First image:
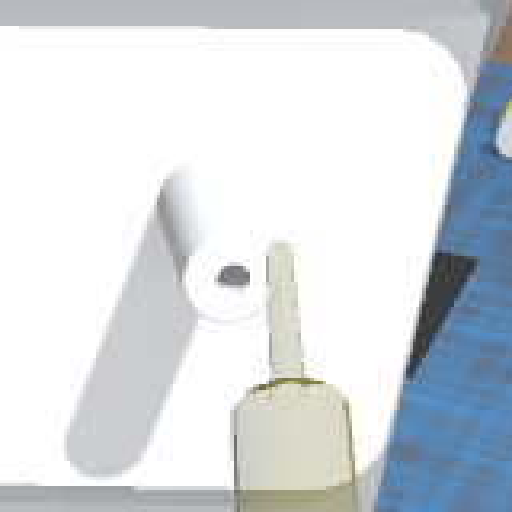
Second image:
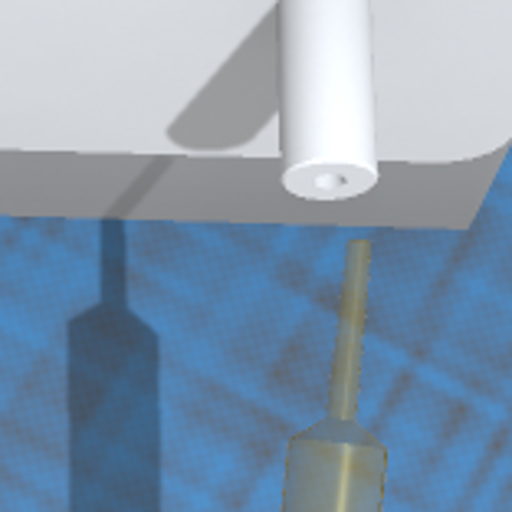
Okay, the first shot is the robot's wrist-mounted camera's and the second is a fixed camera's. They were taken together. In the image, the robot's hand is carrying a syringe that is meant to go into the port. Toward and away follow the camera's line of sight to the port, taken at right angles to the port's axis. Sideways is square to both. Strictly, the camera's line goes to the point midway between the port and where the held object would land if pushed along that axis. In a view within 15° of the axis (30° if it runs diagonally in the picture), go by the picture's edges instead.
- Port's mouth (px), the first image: [232, 279]
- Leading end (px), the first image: [278, 250]
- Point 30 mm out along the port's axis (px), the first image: [280, 400]
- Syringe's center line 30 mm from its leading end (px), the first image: [292, 453]
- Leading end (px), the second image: [359, 240]
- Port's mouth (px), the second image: [329, 181]
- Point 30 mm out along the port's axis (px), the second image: [337, 405]
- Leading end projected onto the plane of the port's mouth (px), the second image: [356, 150]
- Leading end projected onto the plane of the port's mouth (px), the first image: [258, 208]

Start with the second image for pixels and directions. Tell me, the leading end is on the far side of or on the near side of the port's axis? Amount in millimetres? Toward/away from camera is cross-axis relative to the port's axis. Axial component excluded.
Near side, 8.8 mm

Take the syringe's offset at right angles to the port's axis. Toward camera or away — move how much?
8.8 mm away from the camera.

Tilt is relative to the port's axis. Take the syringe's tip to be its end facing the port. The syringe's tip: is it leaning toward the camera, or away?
toward

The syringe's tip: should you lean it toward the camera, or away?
away

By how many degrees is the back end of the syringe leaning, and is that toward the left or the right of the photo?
8°, toward the left.

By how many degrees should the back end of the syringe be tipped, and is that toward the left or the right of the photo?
8°, toward the right.

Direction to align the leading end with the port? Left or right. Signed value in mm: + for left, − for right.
3.4

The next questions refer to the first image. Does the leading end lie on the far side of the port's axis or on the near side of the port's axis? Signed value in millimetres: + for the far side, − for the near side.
-7.3

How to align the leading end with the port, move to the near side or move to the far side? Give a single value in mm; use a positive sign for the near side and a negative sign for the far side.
-7.3

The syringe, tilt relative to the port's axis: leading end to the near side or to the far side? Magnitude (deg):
Near side, 15 degrees
